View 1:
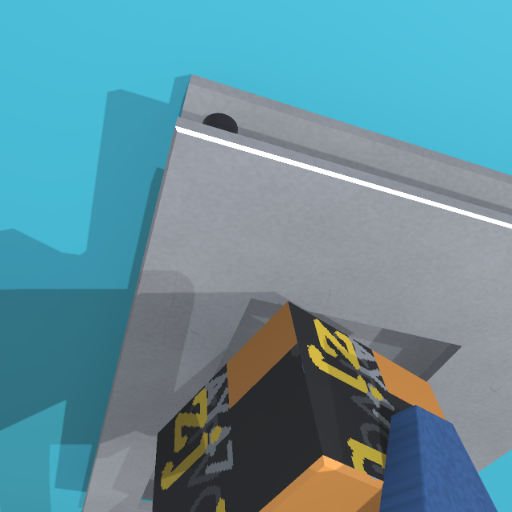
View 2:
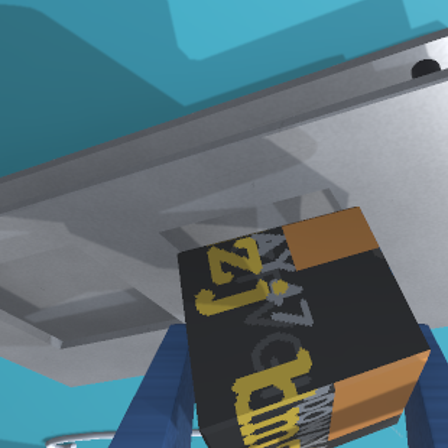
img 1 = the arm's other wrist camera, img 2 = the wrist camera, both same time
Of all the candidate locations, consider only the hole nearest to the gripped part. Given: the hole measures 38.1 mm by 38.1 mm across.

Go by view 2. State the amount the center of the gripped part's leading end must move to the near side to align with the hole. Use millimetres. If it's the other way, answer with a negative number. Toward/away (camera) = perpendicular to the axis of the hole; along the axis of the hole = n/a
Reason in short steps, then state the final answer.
View 2: leading end at [274, 274], hole at [279, 257]
View 1: leading end at [297, 404], hole at [320, 378]
Let g be the gap along the axis, d the offset away from view 2's camera, and s the offset to the right in view 2
s ≈ -0.8 mm
In view 2 it looks 3.3 mm out along the axis: 0.87 g + 0.5 d = 3.3
In view 1 it looks -4.2 mm across the axis (right is positive): 0.68 d + 0.73 s = -4.2
Solving: g = 6.8 mm, d = -5.3 mm
So: -5.3
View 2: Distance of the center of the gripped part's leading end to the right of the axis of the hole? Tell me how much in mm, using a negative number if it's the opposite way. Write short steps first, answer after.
Leading end at [274, 274], hole at [279, 257]
Gap along the axis ≈ 6.8 mm
Pushed straight in, it lands at [276, 244]
Its miss has a component of 3.6 px left
Scale that way ≈ 4.56 px/mm
Offset = 3.6 / 4.56 = 0.8 mm
So: -0.8
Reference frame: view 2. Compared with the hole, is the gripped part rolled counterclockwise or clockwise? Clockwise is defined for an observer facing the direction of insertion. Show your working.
Across its leading end, its midline runs from [195, 297] to [348, 253]
Matched to the hole, that would run from [206, 310] to [344, 238]
So it's rolled about 23° clockwise
So: clockwise
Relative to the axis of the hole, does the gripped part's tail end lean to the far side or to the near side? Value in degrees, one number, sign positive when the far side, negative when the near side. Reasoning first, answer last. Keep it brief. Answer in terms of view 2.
If it were straight, the gripped part would be seen about 62° from end-on
It's seen about 61° from end-on
Its tail end leans 62 - 61 = 1° to the near side, so its leading end points to the far side
So: -1
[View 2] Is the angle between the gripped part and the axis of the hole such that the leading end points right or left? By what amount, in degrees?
left, 17°
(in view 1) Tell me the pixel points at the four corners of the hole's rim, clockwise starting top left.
[251, 298], [462, 346], [371, 436], [199, 406]
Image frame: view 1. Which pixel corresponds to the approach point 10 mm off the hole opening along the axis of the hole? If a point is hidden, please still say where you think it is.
[321, 430]
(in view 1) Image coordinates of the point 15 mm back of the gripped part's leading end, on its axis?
[312, 483]
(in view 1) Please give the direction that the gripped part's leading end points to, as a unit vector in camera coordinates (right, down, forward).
[-0.19, -0.48, 0.85]
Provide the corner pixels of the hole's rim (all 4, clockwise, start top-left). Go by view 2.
[158, 232], [329, 188], [385, 280], [243, 307]
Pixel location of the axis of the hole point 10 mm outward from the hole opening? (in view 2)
[277, 301]
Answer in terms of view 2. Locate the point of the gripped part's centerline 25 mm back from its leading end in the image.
[313, 407]
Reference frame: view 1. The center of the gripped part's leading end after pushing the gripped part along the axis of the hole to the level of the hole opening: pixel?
[298, 369]
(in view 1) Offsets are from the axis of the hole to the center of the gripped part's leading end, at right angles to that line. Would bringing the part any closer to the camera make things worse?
Yes
